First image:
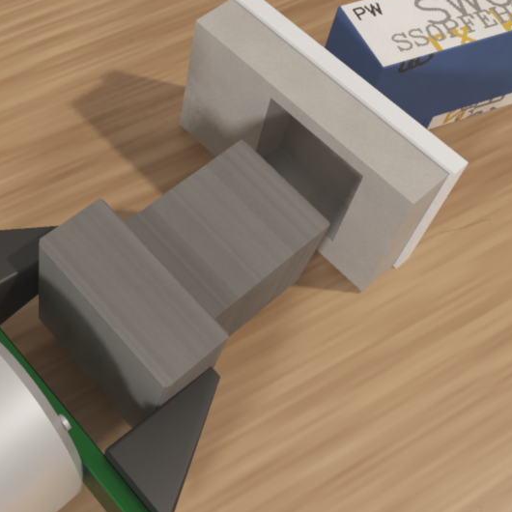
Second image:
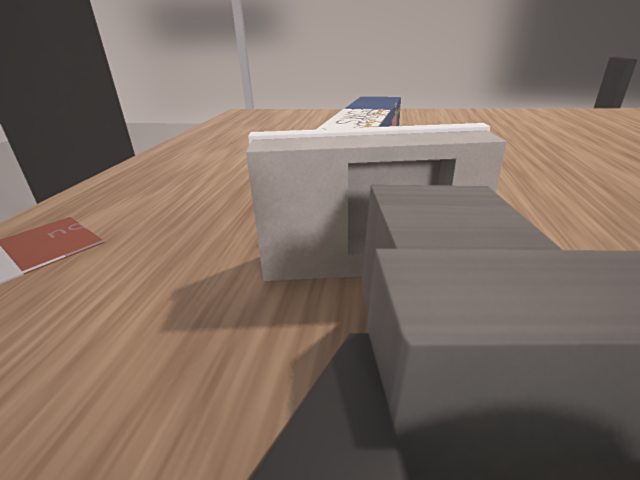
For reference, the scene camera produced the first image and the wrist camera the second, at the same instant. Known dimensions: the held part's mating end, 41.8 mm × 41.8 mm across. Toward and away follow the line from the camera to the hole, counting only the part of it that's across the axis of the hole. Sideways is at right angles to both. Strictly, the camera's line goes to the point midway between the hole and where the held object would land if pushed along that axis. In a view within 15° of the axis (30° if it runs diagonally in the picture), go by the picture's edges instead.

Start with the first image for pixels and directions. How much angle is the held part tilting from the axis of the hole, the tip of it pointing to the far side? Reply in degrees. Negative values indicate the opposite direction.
0
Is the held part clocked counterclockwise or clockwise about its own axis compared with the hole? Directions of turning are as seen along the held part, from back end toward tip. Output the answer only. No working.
clockwise
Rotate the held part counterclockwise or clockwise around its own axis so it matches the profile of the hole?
counterclockwise
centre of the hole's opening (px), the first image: [302, 171]
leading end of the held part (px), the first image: [273, 209]
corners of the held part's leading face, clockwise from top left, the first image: [245, 141], [329, 221], [299, 273], [224, 199]
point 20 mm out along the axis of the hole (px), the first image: [264, 200]
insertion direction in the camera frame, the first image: [0.75, -0.52, 0.40]
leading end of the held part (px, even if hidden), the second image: [419, 235]
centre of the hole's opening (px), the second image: [398, 209]
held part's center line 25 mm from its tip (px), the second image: [440, 273]
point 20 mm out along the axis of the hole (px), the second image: [410, 232]
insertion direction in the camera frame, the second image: [-0.04, -0.48, 0.87]
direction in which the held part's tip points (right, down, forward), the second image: [-0.04, -0.48, 0.87]
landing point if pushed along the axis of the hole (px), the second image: [407, 213]
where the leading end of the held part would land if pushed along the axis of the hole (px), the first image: [309, 181]
